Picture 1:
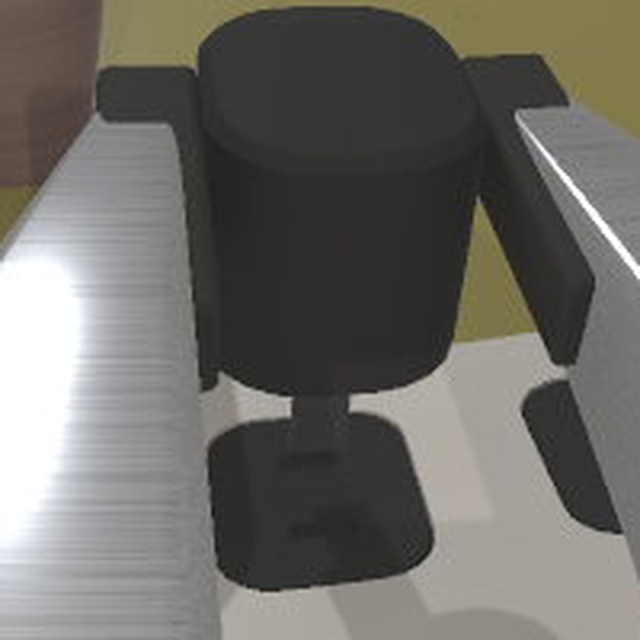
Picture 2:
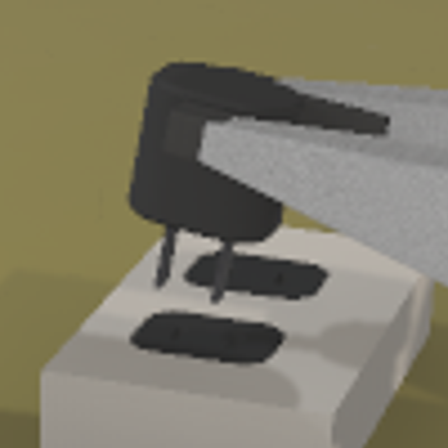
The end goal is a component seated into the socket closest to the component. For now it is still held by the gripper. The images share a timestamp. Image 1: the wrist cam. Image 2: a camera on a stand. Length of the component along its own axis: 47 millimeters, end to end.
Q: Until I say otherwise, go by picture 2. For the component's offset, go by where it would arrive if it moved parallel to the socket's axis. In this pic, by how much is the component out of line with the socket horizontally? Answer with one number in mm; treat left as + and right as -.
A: +4.6 mm

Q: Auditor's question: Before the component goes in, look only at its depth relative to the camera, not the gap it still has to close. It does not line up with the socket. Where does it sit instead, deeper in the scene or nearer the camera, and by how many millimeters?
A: Deeper in the scene, 1.4 mm

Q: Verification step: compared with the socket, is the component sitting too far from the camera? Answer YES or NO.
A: YES

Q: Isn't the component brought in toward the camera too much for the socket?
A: No

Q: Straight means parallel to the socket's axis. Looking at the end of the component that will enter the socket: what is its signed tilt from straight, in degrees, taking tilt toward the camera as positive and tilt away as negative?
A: 2°

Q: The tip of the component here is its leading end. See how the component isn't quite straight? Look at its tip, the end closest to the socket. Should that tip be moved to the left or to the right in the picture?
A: Right

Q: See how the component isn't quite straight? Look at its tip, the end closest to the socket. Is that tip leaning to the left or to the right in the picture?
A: Left

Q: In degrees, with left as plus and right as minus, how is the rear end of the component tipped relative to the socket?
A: -8°
